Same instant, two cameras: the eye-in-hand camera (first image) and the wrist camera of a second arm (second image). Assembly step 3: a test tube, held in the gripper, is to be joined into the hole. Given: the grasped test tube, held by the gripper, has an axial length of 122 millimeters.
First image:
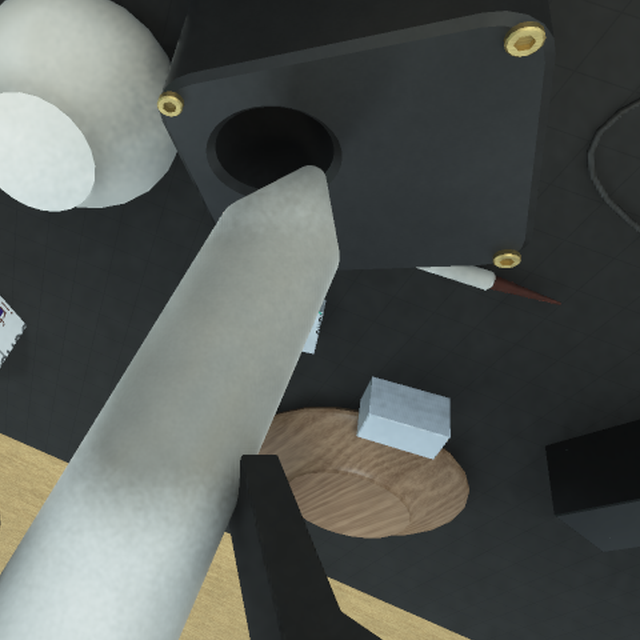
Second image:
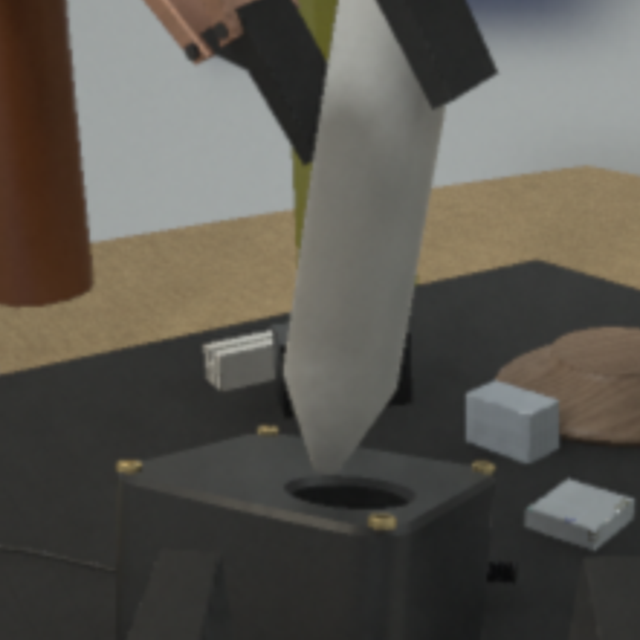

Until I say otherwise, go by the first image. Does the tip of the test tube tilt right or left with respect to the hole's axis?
Right
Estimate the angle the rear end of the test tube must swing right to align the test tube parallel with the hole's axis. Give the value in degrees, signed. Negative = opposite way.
13
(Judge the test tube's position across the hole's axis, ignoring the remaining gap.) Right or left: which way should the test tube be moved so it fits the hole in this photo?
left
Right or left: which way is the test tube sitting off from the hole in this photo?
right
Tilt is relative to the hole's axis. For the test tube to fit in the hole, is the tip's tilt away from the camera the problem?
Yes
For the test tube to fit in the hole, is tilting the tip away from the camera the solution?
No
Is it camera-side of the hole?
No.
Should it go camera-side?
Yes.
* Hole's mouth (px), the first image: x=271, y=157
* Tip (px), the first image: x=311, y=177
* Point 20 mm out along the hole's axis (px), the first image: x=260, y=220
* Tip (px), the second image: x=326, y=467
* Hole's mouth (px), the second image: x=350, y=491
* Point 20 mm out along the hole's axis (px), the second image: x=355, y=412
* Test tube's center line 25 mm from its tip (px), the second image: x=339, y=378
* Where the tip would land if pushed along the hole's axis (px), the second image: x=325, y=482
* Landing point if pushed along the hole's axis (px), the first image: x=313, y=165
